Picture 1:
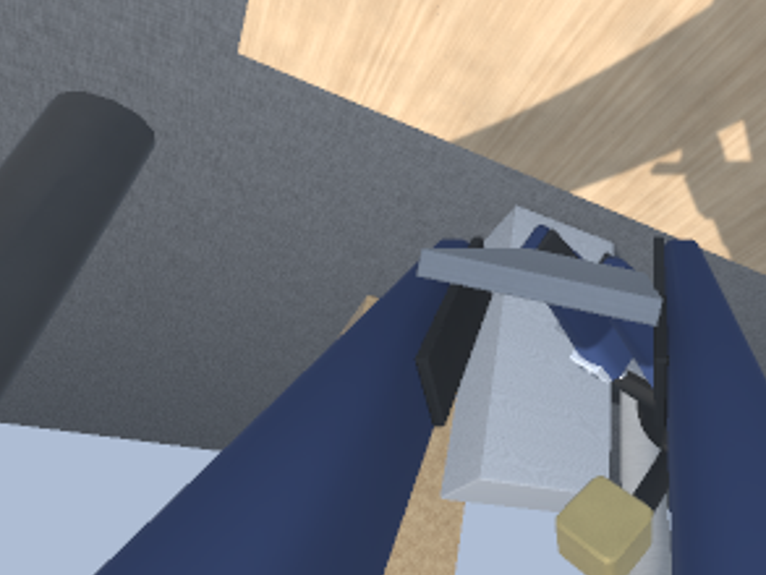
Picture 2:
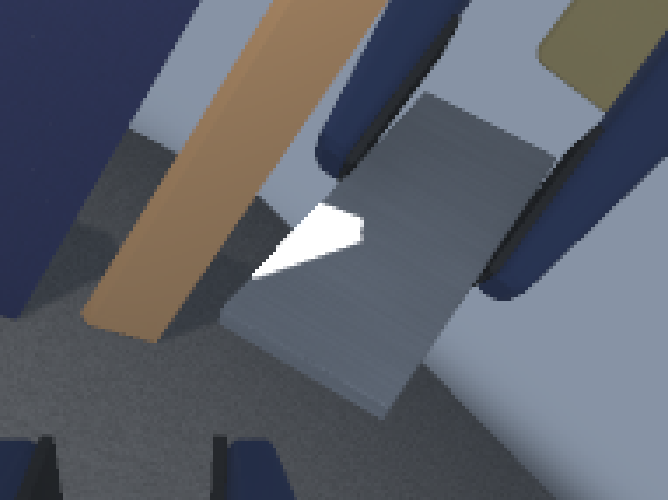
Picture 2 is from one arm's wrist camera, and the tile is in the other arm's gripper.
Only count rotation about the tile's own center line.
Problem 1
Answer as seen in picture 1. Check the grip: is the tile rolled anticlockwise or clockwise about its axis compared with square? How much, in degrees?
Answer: 12.1° clockwise
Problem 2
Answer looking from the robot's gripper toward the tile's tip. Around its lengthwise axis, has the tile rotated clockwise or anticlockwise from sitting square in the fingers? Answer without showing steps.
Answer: Clockwise
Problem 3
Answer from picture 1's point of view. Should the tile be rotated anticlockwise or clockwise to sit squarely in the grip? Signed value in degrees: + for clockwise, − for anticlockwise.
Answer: -12.1
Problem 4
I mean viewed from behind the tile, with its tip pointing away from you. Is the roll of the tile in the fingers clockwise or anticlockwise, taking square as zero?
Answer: Clockwise
